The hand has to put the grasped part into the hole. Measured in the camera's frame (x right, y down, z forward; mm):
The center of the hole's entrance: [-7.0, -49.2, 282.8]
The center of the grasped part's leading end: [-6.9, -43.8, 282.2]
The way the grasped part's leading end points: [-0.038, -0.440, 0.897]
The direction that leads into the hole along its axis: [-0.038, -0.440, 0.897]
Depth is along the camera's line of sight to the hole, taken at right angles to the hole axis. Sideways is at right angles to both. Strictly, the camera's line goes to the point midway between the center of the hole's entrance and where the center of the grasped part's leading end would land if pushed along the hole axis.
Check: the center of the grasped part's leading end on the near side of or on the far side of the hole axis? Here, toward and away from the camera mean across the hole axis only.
far side

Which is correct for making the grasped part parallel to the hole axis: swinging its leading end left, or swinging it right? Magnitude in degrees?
0°

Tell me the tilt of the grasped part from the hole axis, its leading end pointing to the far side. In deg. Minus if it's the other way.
0
